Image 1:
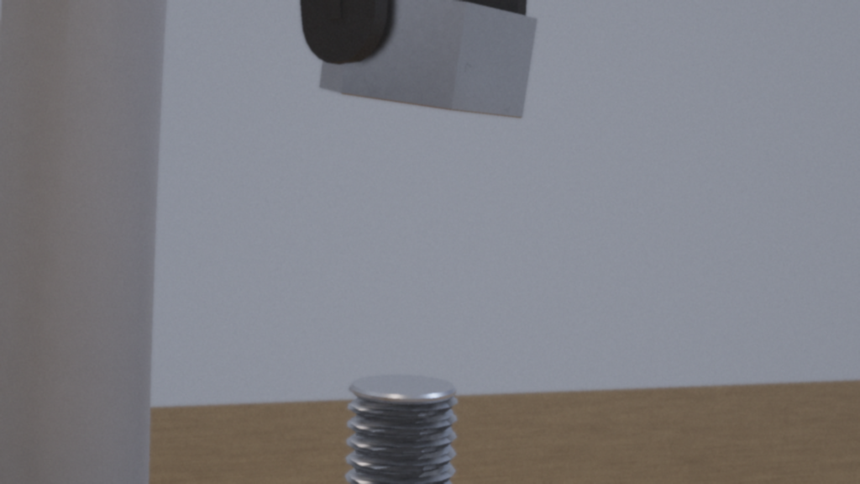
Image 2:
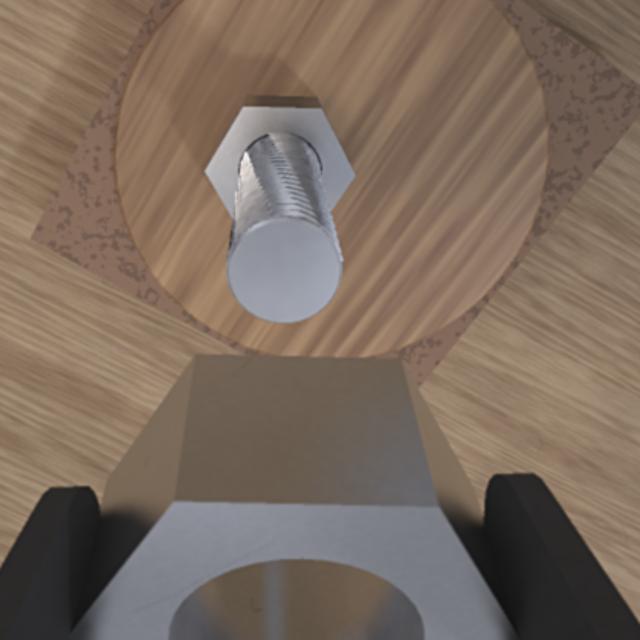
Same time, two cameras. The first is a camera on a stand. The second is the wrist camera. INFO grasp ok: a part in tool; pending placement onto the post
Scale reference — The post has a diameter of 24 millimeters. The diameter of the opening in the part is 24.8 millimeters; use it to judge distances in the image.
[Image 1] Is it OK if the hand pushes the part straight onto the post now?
No. Tilt the part's tail end 6 degrees left and 5 degrees to the far side, pivoting on its leading end. Move the part 1.2 mm left and 1.2 mm to the far side. Then slide it straight on.
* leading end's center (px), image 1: (418, 103)
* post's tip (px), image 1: (403, 384)
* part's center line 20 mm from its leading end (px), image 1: (431, 7)
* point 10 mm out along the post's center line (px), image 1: (404, 338)
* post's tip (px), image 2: (284, 273)
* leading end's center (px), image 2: (290, 481)
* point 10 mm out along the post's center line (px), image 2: (284, 294)
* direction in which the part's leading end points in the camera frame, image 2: [0.00, -0.49, 0.87]
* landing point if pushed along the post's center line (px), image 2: (283, 281)
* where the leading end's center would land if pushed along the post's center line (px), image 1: (409, 385)
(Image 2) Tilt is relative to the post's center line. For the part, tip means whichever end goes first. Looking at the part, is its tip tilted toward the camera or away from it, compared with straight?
toward
